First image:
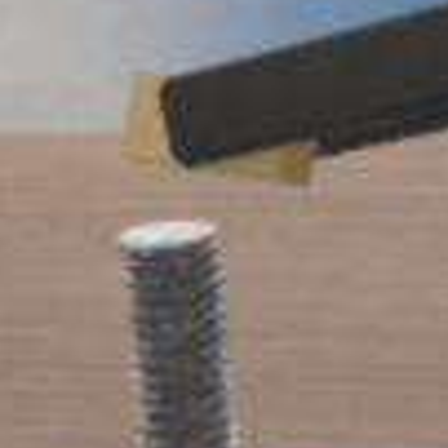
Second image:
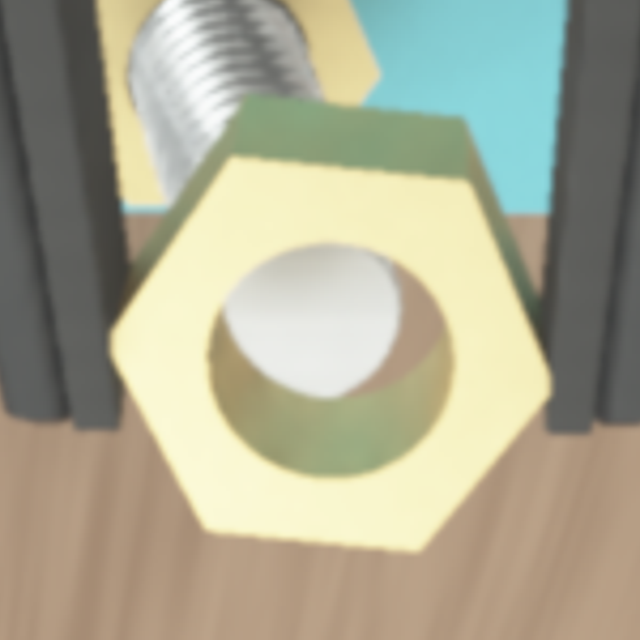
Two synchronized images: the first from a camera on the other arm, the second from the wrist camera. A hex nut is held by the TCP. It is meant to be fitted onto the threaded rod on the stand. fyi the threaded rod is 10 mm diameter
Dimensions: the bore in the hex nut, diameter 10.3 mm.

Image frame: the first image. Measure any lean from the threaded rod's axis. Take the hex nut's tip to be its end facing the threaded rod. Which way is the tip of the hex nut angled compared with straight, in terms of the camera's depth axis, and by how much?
Toward the camera, 10°
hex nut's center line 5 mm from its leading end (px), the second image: [333, 332]

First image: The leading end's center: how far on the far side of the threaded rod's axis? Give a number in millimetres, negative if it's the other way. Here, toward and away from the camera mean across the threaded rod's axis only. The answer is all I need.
-1.8

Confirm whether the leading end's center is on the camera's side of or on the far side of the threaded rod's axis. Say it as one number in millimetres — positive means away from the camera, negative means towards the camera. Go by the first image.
-1.8
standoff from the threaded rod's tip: 5.6 mm
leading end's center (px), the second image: [337, 287]
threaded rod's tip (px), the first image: [167, 232]

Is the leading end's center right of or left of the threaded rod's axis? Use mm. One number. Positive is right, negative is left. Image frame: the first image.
+5.1

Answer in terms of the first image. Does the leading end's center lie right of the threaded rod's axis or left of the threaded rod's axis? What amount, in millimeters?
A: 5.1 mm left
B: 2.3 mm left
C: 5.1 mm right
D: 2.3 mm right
C
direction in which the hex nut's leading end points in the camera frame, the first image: [-0.15, 0.99, -0.02]
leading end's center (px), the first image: [215, 173]

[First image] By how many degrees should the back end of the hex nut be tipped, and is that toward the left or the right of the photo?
14°, toward the left.

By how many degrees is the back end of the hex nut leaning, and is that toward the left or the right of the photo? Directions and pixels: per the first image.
14°, toward the right.
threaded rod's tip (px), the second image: [305, 323]
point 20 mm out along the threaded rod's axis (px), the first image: [147, 26]
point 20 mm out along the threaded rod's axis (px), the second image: [397, 589]
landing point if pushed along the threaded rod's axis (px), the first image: [220, 231]
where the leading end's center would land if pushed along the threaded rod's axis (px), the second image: [312, 221]

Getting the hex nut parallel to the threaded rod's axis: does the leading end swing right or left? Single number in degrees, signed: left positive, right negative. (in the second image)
+9

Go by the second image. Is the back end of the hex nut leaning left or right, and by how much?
Left, 9°
